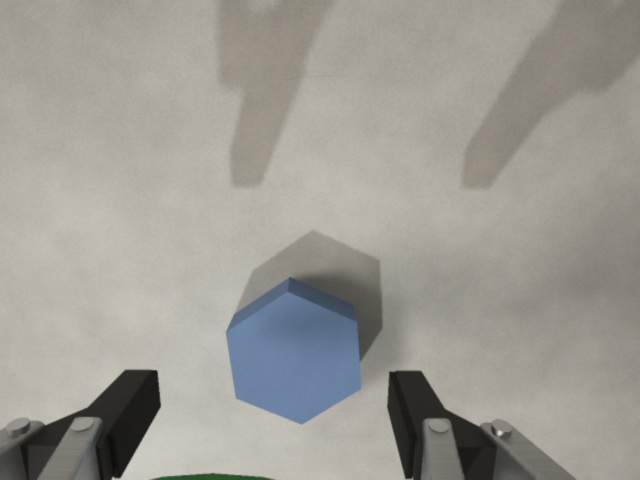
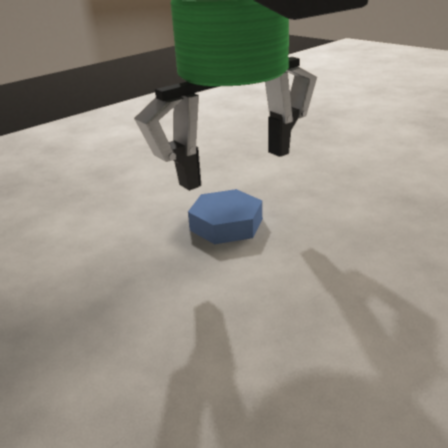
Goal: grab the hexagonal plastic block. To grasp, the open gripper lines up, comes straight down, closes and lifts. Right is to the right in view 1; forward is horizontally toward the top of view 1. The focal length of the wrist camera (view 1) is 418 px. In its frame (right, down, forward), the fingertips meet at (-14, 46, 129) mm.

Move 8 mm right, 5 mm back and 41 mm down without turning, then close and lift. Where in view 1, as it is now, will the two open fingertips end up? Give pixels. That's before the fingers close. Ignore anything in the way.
(218, 339) and (391, 340)

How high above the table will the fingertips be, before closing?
8 mm

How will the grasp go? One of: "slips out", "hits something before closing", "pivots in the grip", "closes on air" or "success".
success

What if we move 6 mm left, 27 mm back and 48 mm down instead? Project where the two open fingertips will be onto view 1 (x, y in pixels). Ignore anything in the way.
(192, 377) and (353, 378)

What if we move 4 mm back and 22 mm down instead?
(183, 362) and (377, 363)
